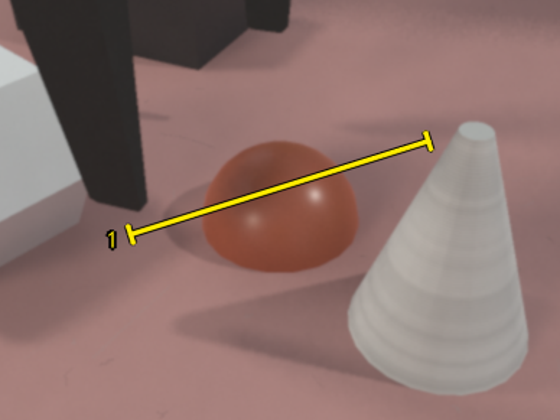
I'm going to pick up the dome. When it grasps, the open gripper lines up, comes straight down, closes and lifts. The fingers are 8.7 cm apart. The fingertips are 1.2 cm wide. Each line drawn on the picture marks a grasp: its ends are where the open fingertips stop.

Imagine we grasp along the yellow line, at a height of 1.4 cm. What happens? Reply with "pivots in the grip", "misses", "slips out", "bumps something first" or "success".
slips out
